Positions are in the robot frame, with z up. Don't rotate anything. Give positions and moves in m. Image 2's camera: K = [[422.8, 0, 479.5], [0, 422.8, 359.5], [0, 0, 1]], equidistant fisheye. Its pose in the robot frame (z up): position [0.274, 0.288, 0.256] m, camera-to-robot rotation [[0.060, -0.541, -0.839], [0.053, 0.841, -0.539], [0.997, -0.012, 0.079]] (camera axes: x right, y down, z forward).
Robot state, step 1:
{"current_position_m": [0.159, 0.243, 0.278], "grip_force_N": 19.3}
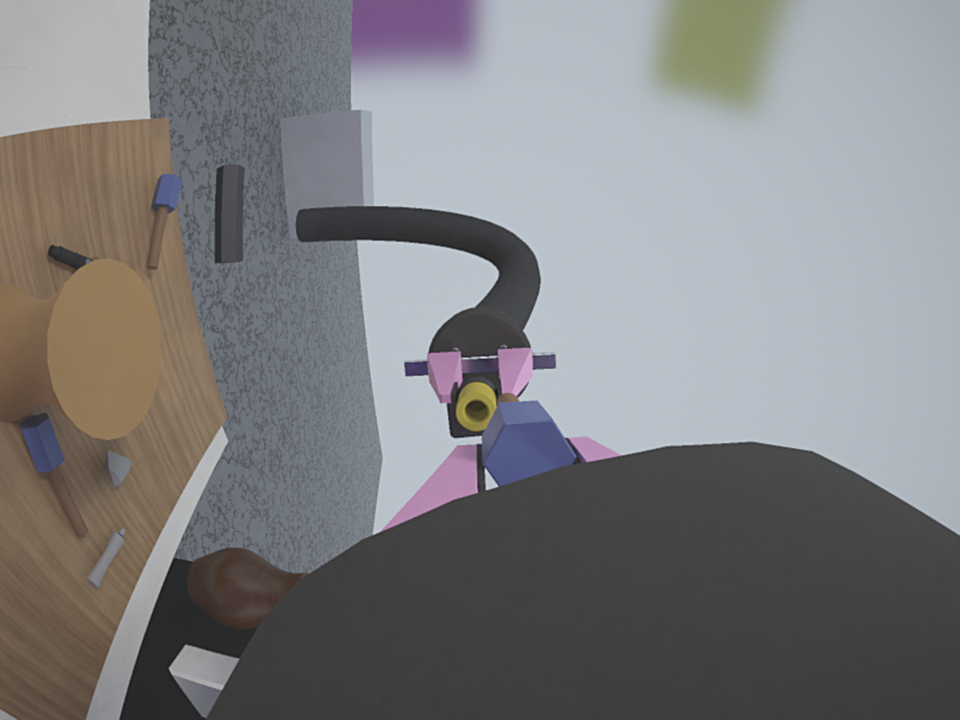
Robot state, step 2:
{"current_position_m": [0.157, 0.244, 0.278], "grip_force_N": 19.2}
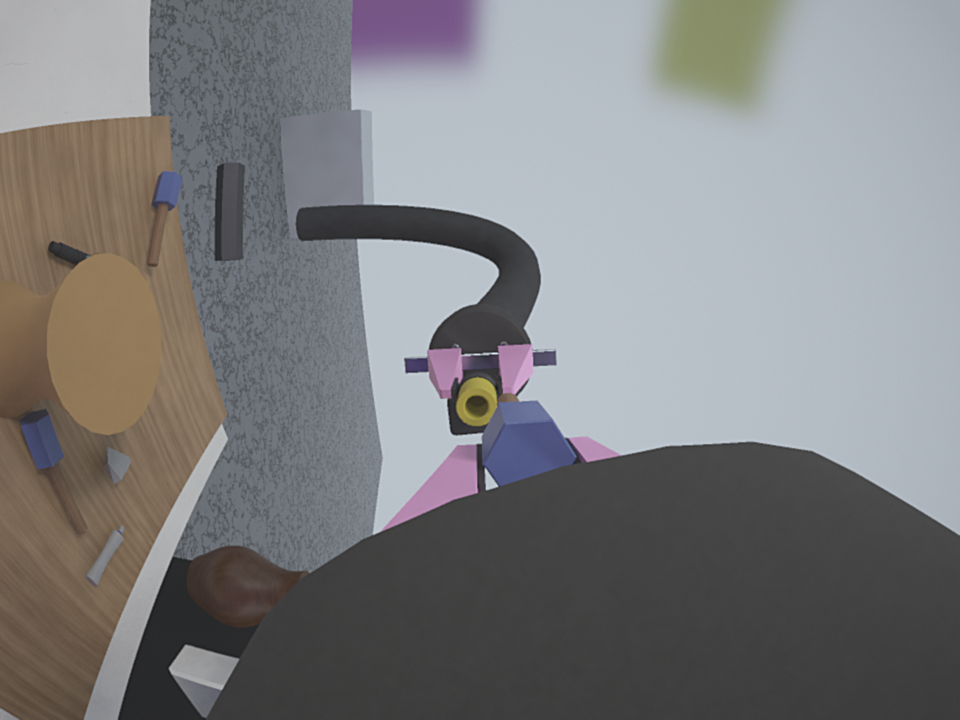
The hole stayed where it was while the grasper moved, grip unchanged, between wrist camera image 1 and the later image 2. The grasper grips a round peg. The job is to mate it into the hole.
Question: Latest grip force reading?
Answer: 19.2 N

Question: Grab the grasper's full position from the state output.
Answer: [0.157, 0.244, 0.278]

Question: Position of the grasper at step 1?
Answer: [0.159, 0.243, 0.278]
